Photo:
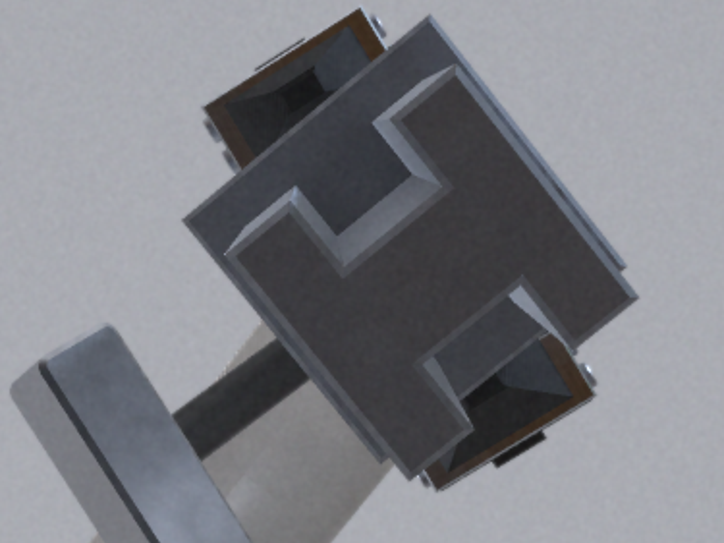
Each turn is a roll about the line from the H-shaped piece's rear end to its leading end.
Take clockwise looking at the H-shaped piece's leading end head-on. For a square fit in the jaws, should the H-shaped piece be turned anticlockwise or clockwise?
Clockwise
